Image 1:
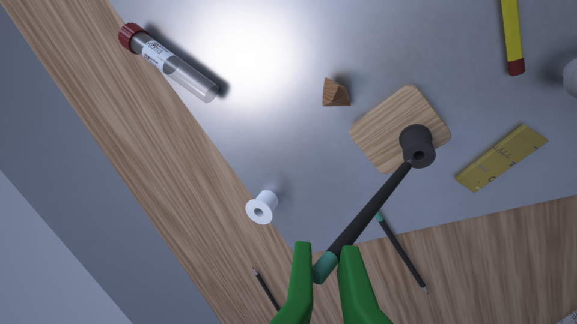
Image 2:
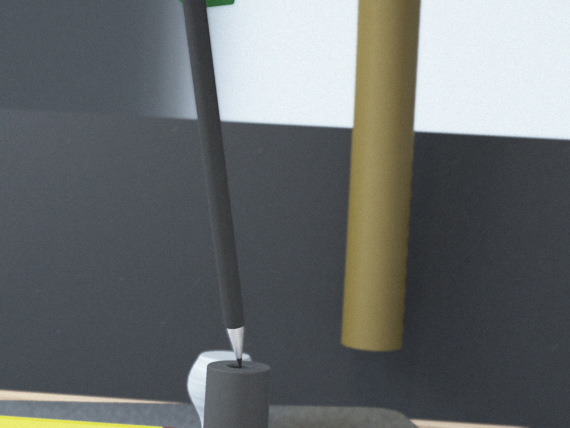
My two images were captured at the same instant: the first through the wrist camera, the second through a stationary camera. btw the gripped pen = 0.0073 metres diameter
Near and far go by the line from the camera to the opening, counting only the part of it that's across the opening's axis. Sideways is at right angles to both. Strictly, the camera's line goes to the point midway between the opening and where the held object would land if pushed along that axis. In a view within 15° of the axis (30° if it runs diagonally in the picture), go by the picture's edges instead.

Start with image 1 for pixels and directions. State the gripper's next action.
Swing the gripped pen's back end 17 degrees to the right and 8 degrees away from the viewer, pivoting on its leading end. Move the gripped pen 5 mm to the right and 1 mm toward the viewer. Then push it straight in.

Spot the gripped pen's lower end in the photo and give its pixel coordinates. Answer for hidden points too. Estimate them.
[412, 158]

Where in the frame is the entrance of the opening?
[419, 156]

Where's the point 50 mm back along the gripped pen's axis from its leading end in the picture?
[391, 183]

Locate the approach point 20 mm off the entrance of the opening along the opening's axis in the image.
[421, 167]

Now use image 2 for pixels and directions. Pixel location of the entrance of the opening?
[239, 366]

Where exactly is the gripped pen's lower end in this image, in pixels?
[240, 368]

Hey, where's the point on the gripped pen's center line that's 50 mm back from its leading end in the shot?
[223, 234]

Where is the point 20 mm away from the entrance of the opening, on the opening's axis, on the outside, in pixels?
[242, 310]

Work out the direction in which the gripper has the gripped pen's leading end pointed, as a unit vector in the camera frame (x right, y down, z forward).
[0.10, 0.95, 0.28]

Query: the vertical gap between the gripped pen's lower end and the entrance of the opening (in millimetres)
0 mm

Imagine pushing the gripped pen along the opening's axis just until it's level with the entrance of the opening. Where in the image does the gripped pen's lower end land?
[240, 368]

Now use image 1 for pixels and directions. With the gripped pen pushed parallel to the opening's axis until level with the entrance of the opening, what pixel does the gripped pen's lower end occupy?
[412, 158]

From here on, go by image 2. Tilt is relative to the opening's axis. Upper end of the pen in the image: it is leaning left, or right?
left

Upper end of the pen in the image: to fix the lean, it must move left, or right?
right
